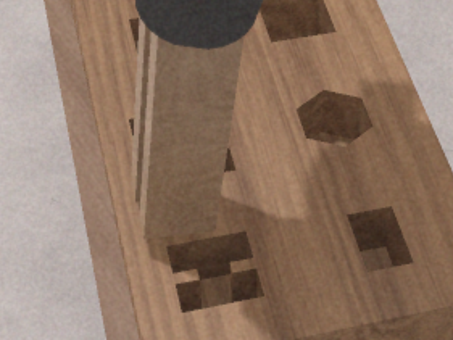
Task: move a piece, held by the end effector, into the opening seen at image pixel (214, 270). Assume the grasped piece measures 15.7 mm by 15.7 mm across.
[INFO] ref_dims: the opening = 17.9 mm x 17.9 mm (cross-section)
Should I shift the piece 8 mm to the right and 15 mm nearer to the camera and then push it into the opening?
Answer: No. Swing the piece's rear end 7° to the left, pivoting on its tip. Then make that move, and push it straight in.
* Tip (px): [172, 207]
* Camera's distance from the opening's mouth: 23.8 cm
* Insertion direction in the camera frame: [-0.04, 0.59, 0.81]
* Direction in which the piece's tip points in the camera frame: [-0.16, 0.62, 0.77]
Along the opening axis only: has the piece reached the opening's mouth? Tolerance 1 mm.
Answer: No
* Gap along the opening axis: 4 mm
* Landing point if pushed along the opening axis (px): [173, 219]
